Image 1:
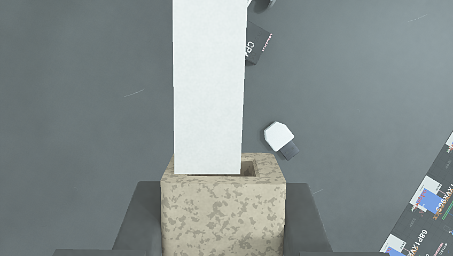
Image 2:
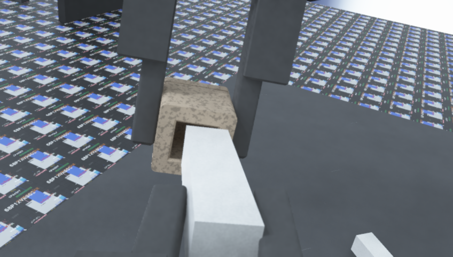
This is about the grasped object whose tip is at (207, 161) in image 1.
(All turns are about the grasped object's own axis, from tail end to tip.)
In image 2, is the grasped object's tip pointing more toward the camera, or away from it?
Away

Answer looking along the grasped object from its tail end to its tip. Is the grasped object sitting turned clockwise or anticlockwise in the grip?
Clockwise

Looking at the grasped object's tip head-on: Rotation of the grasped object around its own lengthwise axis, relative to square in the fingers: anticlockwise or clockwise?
Anticlockwise
